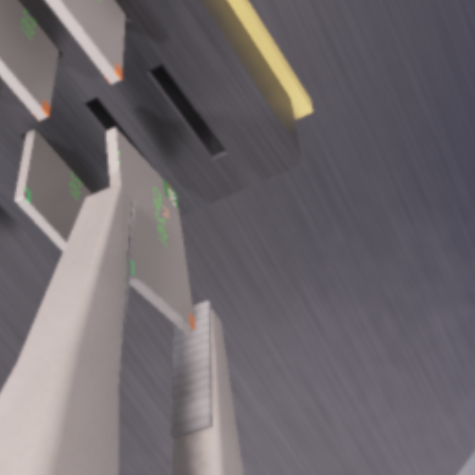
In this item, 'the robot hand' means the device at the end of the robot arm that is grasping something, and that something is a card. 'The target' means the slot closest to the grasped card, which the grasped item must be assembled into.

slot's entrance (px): (124, 144)

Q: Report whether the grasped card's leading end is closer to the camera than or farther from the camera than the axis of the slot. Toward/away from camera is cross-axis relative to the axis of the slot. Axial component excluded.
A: closer

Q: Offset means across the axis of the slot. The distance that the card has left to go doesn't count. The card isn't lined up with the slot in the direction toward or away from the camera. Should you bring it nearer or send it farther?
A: Farther
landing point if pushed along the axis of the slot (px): (143, 138)
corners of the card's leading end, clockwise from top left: (105, 130), (115, 126), (176, 192), (167, 196)
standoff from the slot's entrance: 8 mm
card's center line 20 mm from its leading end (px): (152, 246)
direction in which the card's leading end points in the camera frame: [-0.07, -0.74, 0.67]
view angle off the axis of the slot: 39°

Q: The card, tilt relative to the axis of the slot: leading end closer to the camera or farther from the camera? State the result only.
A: closer

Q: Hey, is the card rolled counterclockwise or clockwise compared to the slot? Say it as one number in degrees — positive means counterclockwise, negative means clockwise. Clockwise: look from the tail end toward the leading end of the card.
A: -2
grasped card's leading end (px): (142, 163)

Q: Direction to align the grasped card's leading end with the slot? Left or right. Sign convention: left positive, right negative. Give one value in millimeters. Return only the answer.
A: 4
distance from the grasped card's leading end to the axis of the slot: 4 mm
